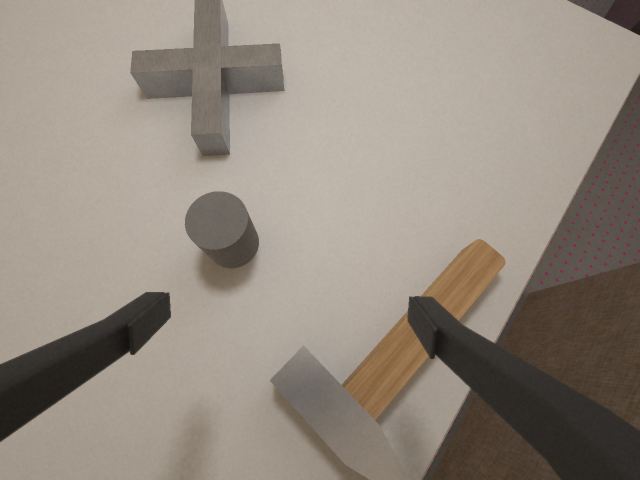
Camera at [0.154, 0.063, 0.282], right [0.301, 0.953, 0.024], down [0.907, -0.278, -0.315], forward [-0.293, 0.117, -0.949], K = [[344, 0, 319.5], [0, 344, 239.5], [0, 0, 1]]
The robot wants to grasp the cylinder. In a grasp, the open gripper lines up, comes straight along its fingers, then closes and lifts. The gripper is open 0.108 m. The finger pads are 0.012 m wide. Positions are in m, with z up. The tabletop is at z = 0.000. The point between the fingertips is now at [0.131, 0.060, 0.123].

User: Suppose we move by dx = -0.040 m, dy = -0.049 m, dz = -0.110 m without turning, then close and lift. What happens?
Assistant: The fingers miss it, and close on air.

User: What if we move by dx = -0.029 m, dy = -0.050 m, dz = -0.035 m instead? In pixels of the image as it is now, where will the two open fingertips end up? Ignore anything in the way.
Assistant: [96, 289] and [290, 292]

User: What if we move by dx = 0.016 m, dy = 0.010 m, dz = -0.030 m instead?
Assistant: [216, 335] and [421, 338]

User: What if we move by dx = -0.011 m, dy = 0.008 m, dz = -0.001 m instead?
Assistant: [184, 277] and [414, 281]

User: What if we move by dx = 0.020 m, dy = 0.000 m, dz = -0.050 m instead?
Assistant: [210, 349] and [397, 352]

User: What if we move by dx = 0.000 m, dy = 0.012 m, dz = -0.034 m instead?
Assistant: [215, 306] and [410, 309]

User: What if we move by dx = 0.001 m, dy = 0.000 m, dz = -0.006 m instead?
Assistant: [176, 309] and [405, 312]

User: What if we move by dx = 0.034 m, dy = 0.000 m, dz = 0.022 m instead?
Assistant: [163, 385] and [457, 388]

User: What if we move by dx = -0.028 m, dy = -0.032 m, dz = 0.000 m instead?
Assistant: [92, 266] and [323, 271]
